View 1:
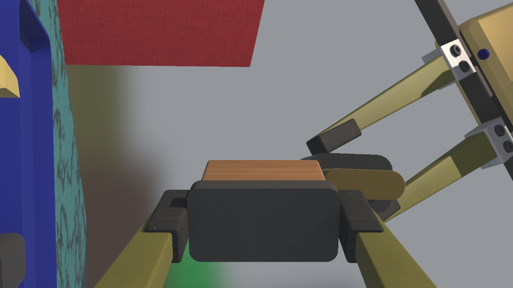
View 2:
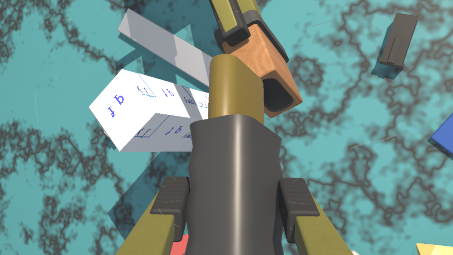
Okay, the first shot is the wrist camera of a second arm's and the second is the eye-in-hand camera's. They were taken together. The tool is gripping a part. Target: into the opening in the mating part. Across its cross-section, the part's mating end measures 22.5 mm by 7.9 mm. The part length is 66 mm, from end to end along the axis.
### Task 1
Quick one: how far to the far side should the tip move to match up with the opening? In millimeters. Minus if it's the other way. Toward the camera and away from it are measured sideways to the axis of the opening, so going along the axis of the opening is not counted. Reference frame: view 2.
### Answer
25.6
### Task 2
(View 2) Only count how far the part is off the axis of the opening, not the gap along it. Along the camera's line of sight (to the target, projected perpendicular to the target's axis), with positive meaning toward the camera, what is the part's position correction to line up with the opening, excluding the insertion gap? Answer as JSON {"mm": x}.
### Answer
{"mm": -25.6}
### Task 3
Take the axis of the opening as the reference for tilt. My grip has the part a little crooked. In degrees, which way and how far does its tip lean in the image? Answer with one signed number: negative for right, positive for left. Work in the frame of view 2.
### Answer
-18°
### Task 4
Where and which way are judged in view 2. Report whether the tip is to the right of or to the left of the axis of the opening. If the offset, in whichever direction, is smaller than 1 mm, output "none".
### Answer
Left
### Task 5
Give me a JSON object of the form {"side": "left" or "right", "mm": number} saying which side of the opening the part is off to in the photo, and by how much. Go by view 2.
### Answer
{"side": "left", "mm": 7.2}
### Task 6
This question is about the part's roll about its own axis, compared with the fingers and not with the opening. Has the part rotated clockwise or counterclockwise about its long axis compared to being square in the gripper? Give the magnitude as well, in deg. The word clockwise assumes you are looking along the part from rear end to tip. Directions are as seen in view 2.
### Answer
Counterclockwise, 29°
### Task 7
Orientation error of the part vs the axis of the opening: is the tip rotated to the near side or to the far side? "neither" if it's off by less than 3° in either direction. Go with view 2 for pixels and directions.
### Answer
Near side
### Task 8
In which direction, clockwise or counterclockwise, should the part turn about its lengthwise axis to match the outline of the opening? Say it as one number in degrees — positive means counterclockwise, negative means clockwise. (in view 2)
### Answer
-2
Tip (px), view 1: (364, 184)
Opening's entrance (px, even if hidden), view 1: (262, 184)
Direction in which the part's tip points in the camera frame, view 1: [0.01, -0.07, -1.00]
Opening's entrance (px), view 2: (273, 96)
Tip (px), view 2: (238, 71)
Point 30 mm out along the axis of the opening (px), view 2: (305, 177)
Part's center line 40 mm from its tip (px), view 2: (237, 218)
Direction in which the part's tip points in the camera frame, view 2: [0.01, -0.94, 0.35]
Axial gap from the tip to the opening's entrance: 3.3 mm
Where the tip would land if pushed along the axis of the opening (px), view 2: (234, 62)
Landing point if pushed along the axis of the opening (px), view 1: (366, 189)
